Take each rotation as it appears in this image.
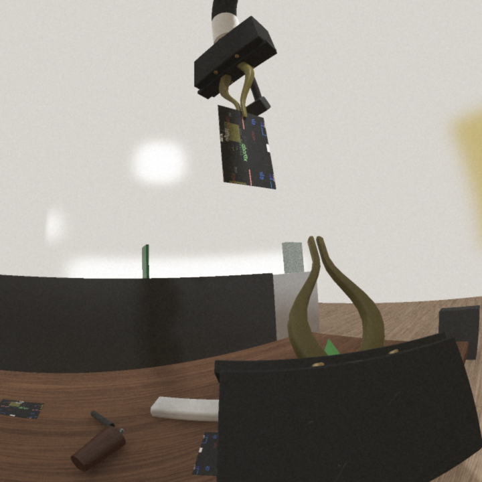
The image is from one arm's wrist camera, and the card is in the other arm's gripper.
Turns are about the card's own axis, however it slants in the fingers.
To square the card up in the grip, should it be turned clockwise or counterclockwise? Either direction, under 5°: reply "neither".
clockwise
